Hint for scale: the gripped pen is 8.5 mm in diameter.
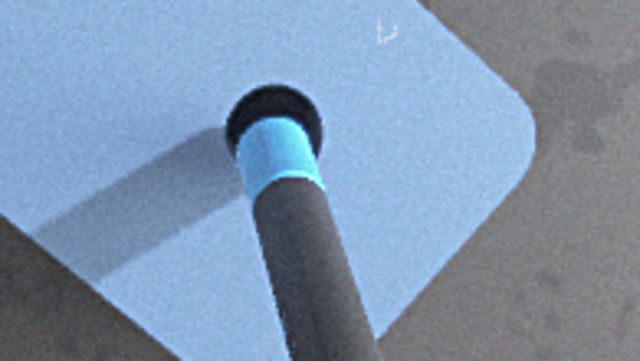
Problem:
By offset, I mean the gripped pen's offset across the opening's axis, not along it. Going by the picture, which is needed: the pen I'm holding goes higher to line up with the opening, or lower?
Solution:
higher

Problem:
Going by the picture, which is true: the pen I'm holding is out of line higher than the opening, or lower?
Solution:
lower

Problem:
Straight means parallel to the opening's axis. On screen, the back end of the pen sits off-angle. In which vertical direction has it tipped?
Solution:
Down

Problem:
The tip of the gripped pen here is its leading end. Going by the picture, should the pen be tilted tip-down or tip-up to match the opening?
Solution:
tip-down

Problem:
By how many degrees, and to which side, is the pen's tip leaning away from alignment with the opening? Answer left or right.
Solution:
6 degrees, left

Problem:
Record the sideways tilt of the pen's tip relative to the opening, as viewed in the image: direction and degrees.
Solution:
Left, 6°
